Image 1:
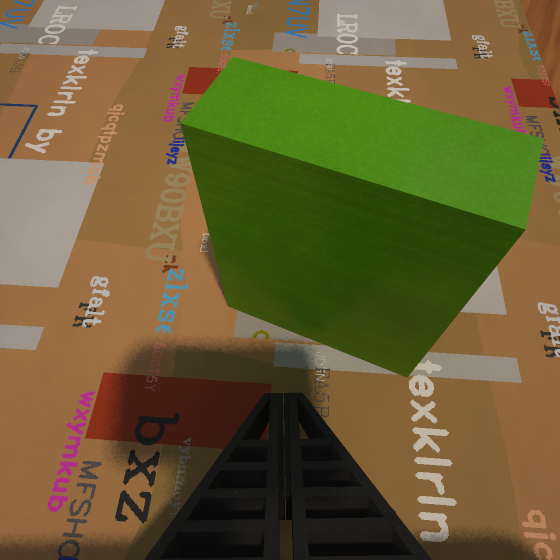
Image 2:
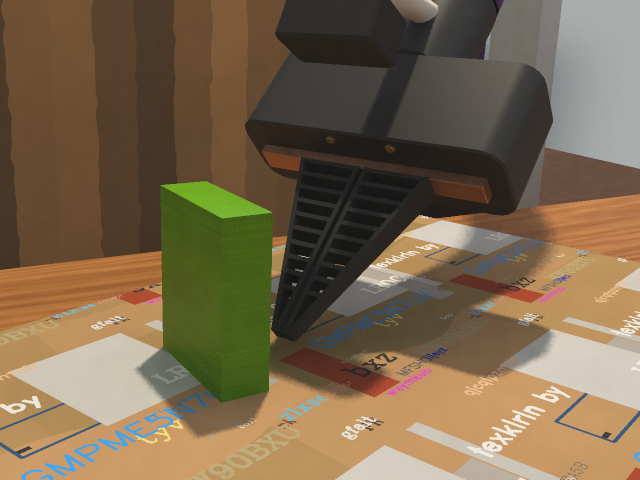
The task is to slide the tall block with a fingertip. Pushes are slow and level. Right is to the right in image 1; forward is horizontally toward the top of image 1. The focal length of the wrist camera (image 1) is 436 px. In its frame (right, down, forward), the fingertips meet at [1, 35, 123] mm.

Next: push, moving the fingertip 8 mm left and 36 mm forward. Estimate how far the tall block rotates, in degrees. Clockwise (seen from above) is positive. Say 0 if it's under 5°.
17

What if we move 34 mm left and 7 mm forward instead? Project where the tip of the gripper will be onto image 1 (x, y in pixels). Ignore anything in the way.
[167, 380]

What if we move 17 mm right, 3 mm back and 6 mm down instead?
[340, 417]
